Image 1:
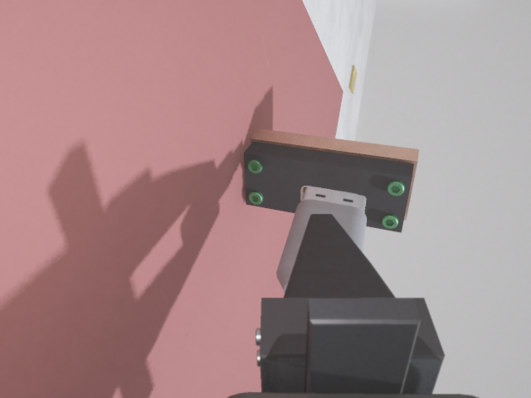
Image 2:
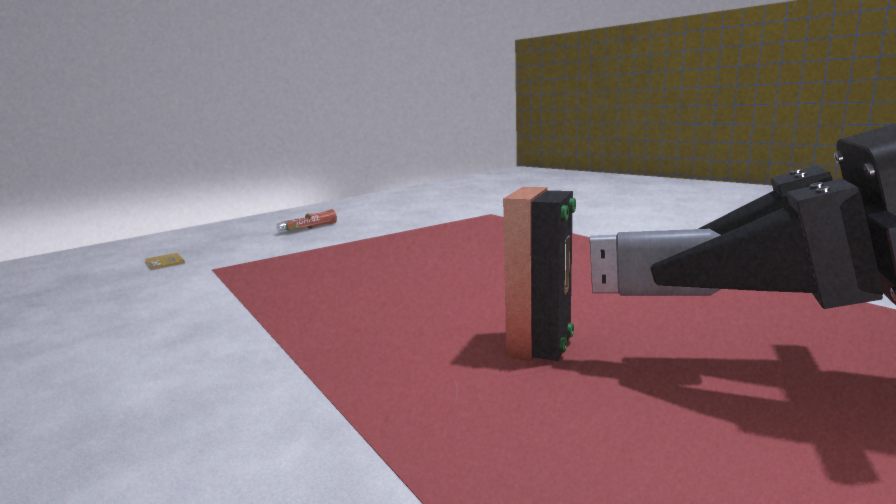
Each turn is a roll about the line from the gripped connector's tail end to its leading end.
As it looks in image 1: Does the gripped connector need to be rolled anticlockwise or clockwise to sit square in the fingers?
anticlockwise

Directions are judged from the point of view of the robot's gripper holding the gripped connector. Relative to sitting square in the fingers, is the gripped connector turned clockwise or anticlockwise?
clockwise

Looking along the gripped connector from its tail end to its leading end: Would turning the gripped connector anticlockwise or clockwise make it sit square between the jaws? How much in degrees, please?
4° anticlockwise
